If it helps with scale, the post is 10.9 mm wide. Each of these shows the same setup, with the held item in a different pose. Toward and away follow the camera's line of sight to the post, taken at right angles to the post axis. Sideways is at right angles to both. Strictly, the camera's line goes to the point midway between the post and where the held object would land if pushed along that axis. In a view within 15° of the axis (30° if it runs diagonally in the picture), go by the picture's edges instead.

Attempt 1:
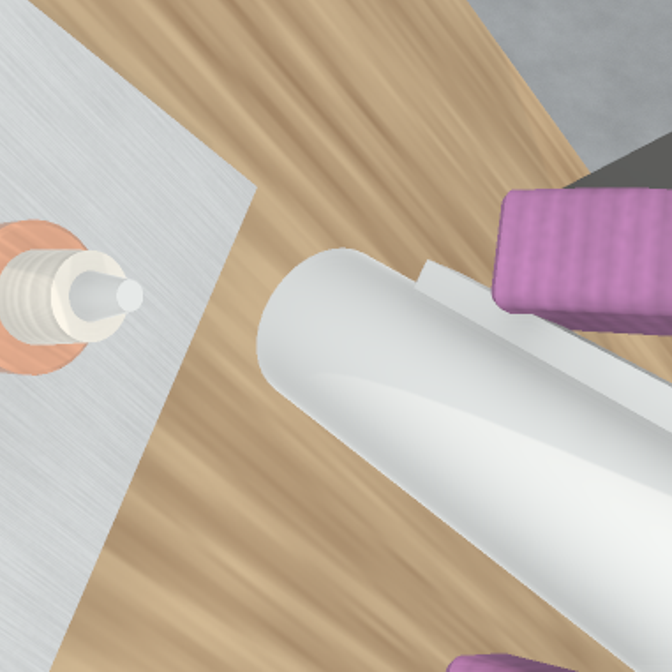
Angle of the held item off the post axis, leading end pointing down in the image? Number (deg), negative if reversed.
-22.5

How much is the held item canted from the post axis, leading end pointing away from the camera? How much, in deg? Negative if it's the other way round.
4.7

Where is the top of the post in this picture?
x=130, y=295

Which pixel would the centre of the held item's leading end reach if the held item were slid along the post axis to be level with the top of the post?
x=154, y=320

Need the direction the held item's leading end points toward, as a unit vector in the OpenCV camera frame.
[-0.55, -0.33, 0.77]

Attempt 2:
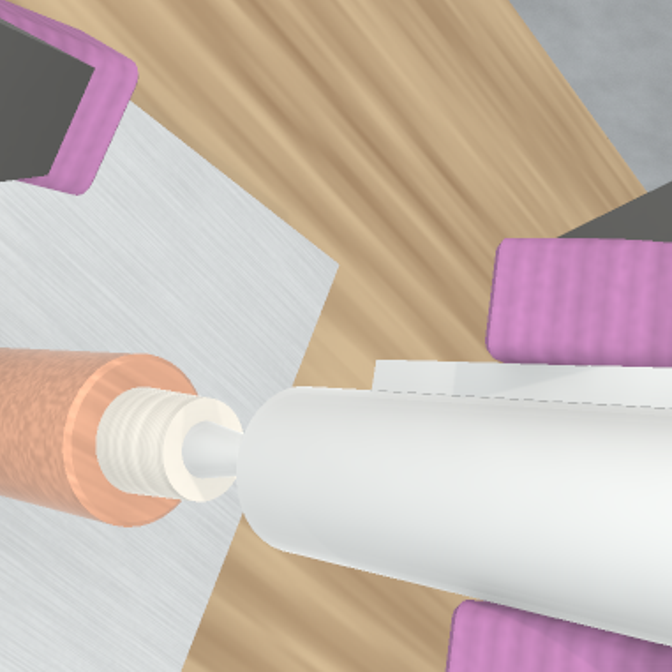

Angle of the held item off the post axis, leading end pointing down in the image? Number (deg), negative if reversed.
0.1

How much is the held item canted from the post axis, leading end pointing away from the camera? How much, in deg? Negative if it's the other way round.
2.2

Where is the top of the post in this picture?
x=253, y=456

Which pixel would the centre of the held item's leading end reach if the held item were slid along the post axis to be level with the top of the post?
x=250, y=460

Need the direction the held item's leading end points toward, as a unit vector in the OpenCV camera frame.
[-0.61, 0.07, 0.79]

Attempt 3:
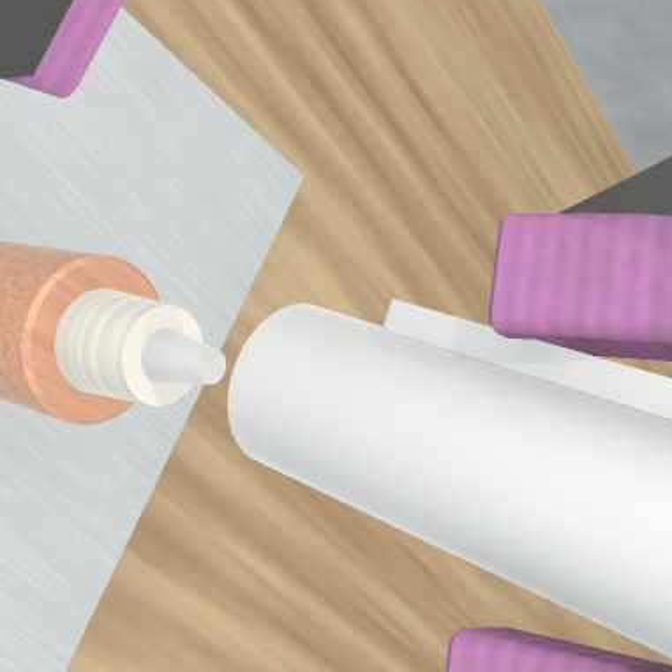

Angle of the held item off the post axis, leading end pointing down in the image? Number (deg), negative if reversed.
-6.1

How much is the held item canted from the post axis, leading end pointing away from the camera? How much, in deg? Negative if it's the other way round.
-2.7

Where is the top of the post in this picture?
x=212, y=366

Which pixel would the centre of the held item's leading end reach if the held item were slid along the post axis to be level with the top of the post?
x=213, y=365

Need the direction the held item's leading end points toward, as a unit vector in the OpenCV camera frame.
[-0.67, -0.17, 0.72]

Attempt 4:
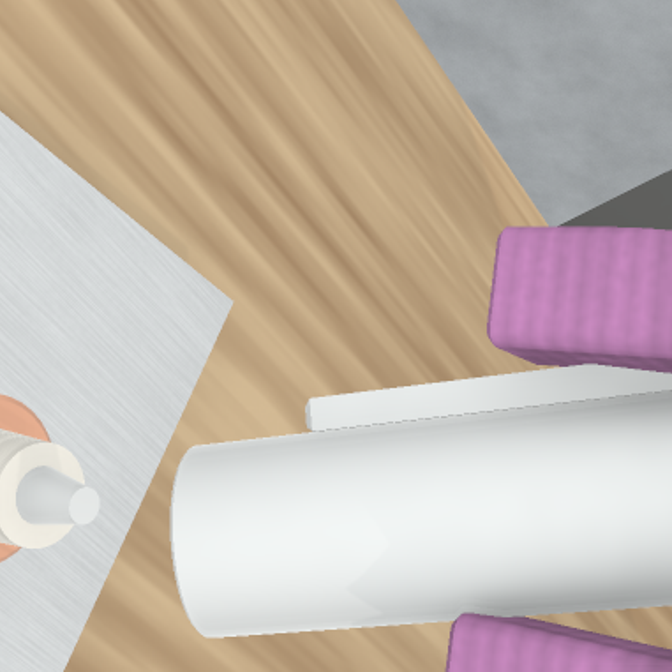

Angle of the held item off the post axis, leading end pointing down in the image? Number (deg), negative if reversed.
17.4

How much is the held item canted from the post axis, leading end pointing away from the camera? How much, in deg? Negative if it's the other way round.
-29.1

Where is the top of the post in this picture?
x=84, y=505

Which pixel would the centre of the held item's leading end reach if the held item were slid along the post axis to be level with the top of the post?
x=64, y=505

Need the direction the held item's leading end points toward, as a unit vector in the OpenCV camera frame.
[-0.96, 0.16, 0.25]

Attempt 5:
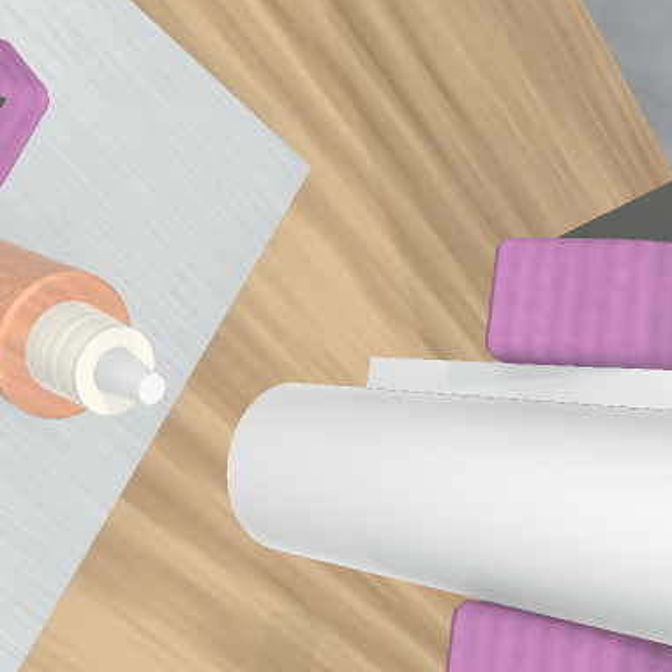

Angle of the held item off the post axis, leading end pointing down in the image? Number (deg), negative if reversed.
12.3

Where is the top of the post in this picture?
x=151, y=389

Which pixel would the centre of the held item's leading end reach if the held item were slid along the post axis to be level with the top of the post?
x=136, y=387

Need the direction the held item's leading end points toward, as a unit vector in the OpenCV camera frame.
[-0.65, 0.05, 0.75]

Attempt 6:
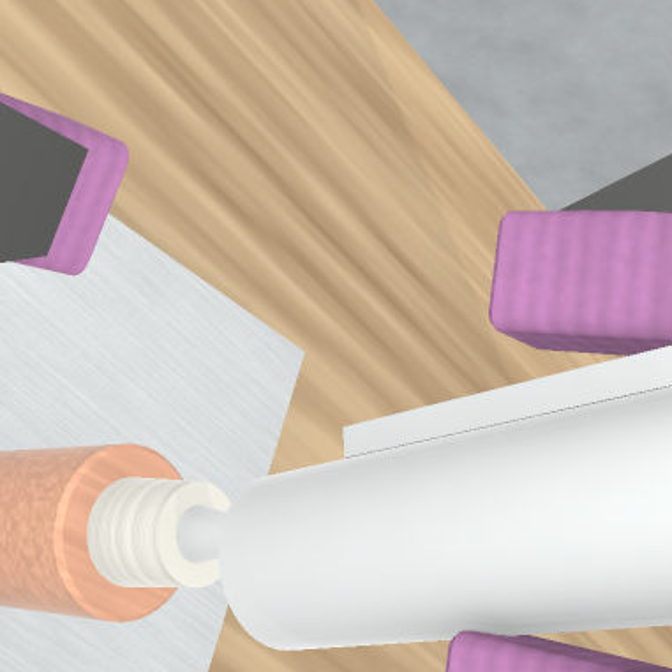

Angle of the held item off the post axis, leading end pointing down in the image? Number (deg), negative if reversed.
7.7

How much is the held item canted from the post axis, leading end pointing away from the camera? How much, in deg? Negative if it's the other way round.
-0.2

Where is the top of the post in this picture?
x=249, y=535

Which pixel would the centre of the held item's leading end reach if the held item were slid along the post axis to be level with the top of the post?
x=220, y=557

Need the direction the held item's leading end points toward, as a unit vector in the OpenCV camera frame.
[-0.67, 0.30, 0.68]

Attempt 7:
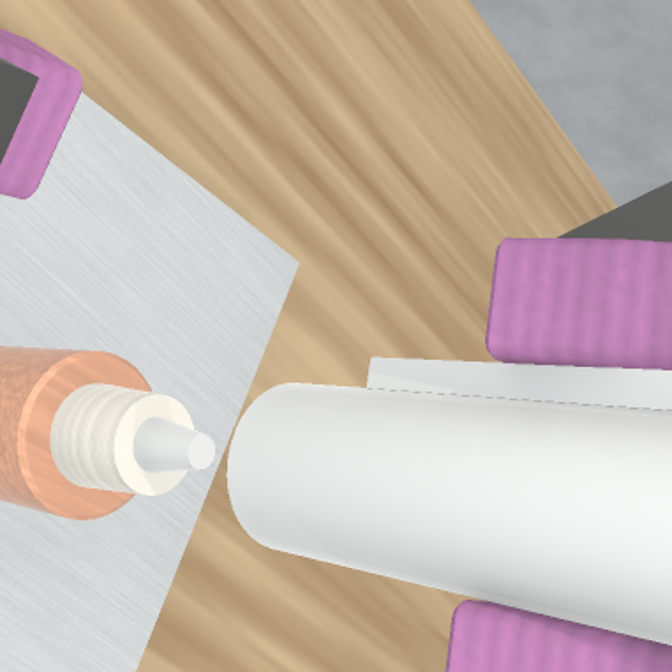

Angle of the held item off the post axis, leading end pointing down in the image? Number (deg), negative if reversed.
0.0

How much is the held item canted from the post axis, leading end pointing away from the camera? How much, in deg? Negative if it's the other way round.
0.0

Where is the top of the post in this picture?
x=201, y=451

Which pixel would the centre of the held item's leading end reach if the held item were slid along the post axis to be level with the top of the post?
x=201, y=451

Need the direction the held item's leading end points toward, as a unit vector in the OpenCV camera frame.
[-0.65, 0.05, 0.75]

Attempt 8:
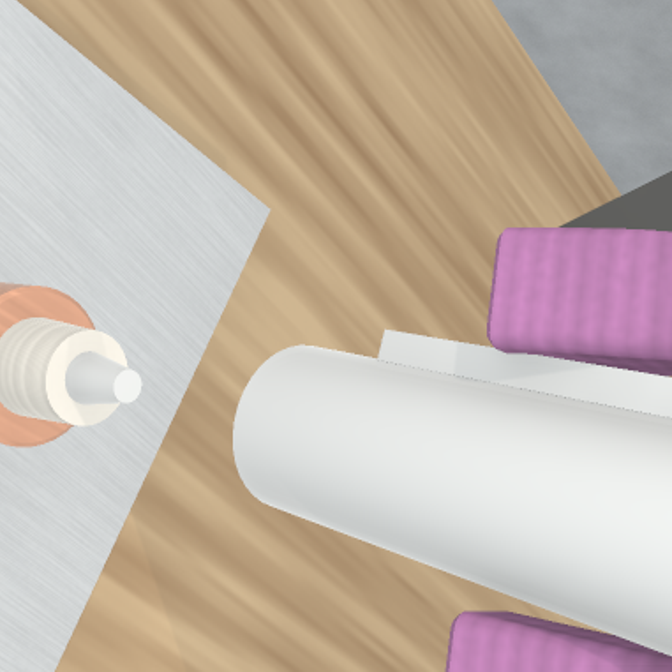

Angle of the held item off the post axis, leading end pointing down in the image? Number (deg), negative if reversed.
-2.5

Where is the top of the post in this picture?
x=127, y=386

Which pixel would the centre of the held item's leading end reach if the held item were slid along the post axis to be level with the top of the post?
x=159, y=396

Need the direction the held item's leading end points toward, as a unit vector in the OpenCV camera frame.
[-0.64, -0.05, 0.77]
